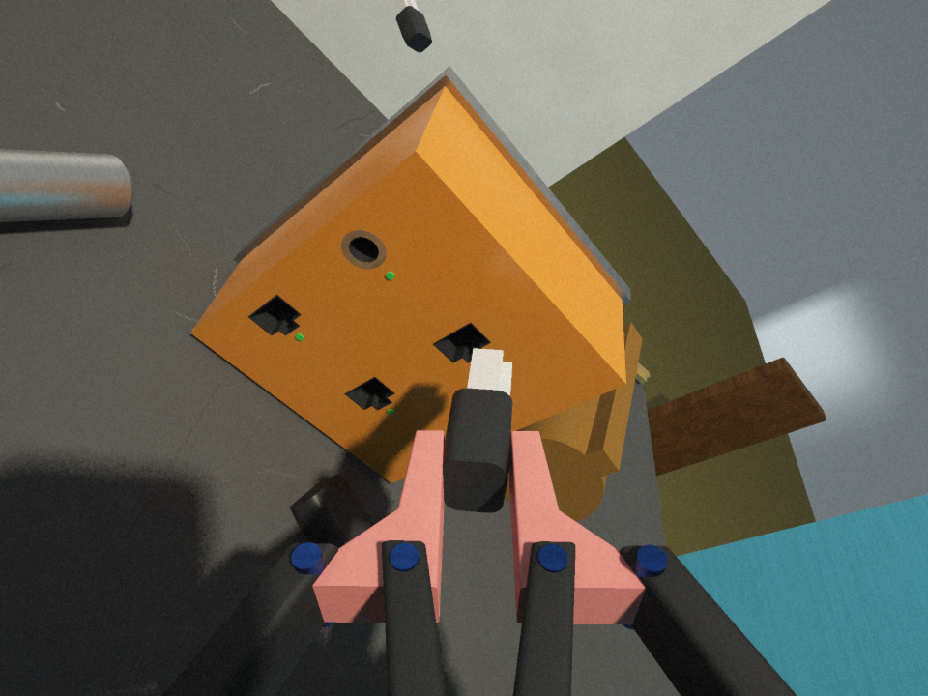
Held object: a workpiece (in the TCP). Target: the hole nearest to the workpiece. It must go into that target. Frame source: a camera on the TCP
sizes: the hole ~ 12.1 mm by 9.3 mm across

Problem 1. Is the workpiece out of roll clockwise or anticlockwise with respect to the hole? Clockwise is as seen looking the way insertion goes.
anticlockwise
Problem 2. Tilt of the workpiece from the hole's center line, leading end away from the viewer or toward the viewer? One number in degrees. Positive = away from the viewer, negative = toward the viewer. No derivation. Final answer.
5
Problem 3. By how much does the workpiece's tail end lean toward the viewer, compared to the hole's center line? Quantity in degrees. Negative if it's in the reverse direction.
5
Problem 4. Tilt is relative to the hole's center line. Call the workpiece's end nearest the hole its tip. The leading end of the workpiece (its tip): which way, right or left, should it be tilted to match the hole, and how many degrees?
Right, 2°
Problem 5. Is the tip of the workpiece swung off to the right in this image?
No.
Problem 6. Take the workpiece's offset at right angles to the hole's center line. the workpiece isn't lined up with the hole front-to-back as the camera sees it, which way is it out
forward, toward the camera
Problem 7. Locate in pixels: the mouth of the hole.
(461, 343)
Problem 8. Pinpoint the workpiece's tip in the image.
(487, 368)
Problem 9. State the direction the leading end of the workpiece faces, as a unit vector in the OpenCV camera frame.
[0.11, -0.62, 0.78]
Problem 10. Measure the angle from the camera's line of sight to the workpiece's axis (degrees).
40°
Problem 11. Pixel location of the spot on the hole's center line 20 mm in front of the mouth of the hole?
(448, 401)
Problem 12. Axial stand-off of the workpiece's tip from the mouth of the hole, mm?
14 mm
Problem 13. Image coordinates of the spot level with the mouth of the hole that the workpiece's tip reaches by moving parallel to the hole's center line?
(494, 327)
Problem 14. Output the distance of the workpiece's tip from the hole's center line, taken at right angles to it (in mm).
10 mm
